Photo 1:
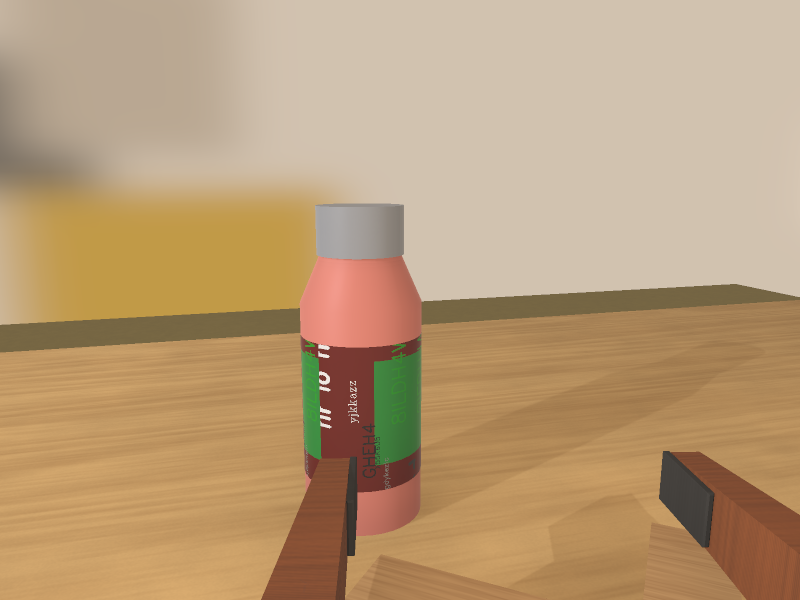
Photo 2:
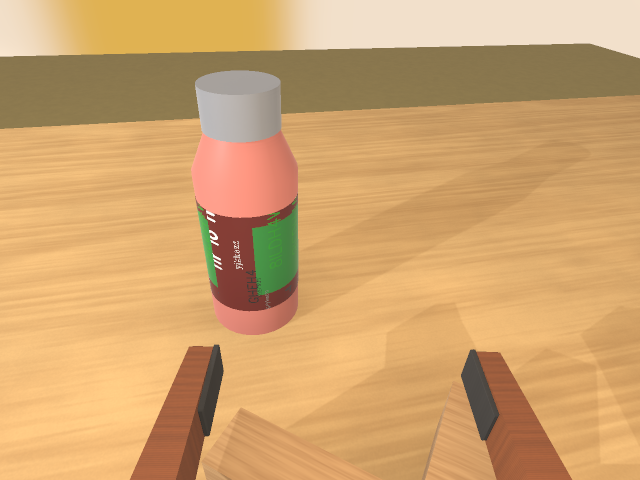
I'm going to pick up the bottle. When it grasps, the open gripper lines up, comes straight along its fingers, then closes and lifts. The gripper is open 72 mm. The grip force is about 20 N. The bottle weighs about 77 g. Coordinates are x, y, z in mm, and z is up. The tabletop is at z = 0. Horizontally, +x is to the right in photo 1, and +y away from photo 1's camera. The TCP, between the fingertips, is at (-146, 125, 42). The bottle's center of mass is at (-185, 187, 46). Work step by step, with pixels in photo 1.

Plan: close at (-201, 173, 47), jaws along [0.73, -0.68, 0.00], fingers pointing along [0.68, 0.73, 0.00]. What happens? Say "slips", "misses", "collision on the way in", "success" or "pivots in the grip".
Open fingertips: (240, 365) and (390, 418)
Their height above the table: 47 mm
Way in: clear.
Between the pads: nothing. They close 2 mm short of it.
Answer: misses
